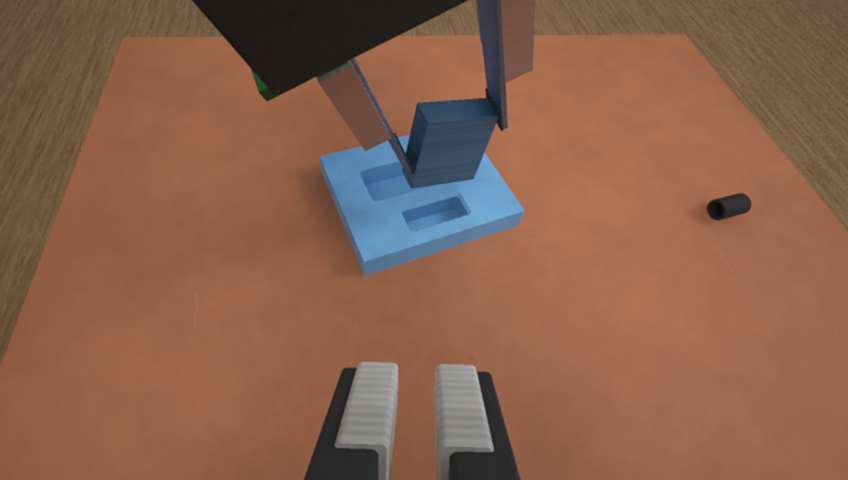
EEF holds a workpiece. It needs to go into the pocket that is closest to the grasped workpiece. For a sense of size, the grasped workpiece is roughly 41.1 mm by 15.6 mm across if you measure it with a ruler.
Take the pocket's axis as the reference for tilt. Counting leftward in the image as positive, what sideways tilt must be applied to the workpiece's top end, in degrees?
6°
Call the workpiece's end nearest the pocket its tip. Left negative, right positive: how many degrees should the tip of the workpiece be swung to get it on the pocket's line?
6°
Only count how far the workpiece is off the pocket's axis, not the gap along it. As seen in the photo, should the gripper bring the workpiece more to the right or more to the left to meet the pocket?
It should bring it more to the right.
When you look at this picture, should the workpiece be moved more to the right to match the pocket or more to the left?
right
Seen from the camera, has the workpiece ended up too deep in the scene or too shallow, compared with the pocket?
Too shallow
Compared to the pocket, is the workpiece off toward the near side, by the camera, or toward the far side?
Toward the near side, 8.2 mm.
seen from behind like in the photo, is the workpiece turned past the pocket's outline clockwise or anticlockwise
clockwise
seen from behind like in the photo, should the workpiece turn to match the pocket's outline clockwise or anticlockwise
anticlockwise
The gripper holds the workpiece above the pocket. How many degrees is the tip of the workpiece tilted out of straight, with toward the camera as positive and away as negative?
+5°
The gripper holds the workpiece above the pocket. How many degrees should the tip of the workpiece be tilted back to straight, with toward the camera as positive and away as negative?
-5°
